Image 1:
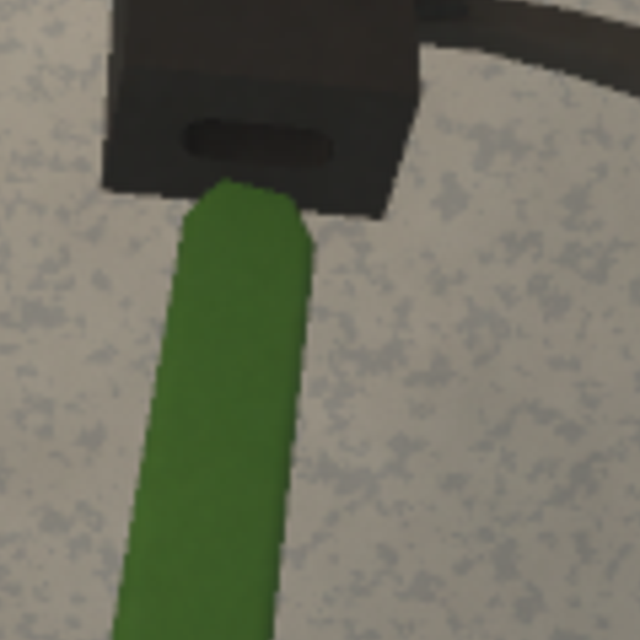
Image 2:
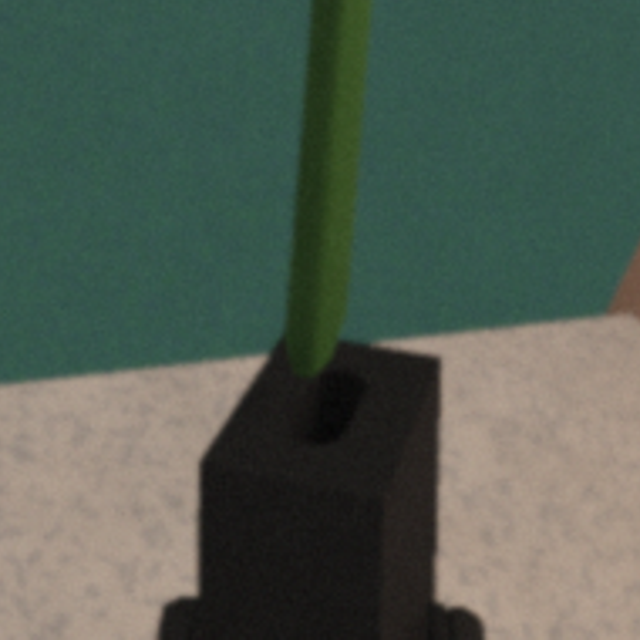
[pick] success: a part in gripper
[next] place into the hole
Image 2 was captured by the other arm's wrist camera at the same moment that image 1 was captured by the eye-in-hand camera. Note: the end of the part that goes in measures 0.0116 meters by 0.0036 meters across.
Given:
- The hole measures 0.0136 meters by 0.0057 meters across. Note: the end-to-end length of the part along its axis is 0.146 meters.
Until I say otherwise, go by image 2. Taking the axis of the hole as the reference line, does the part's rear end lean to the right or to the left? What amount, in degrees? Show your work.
Leading end at (313, 363)
30 mm back along its center line: (337, 62)
If it were straight, that would be at (318, 69)
The difference has a component of 18.9 px to the right
At about 10.01 px/mm, that's 18.9 / 10.01 = 1.9 mm
Its rear end leans asin(1.9 / 30) = 4° that way, so its leading end points to the left
=> right, 4°

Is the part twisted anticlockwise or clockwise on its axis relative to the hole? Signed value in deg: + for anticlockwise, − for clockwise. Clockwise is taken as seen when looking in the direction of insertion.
-3

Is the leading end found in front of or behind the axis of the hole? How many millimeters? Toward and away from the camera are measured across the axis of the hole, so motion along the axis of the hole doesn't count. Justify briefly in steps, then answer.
Image 2: leading end at (313, 363), hole at (329, 405)
Image 1: leading end at (254, 195), hole at (257, 144)
Let g be the gap along the axis, d the offset away from image 2's camera, and s the offset to the right in image 2
s ≈ -1.7 mm
In image 2 it looks 3.7 mm out along the axis: 0.87 g + 0.5 d = 3.7
In image 1 it looks -0.3 mm across the axis (right is positive): -0.99 d - 0.12 s = -0.3
Solving: g = 4.0 mm, d = 0.5 mm
=> behind, 0.5 mm

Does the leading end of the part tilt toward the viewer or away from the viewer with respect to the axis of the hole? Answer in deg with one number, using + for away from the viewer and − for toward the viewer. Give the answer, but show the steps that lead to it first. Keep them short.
Leading end at (313, 363)
30 mm back along its center line: (337, 62)
If it were straight, that would be at (318, 69)
The difference has a component of 10.5 px away from the viewer
At about 3.1 px/mm, that's 10.5 / 3.1 = 3.4 mm
Its rear end leans asin(3.4 / 30) = 7° that way, so its leading end points toward the viewer
=> -7
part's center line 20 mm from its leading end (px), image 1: (225, 403)
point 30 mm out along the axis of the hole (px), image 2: (334, 111)
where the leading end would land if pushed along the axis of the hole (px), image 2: (312, 402)
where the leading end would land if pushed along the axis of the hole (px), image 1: (254, 156)

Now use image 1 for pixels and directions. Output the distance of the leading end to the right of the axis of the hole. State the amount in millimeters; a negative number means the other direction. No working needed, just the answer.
-0.3
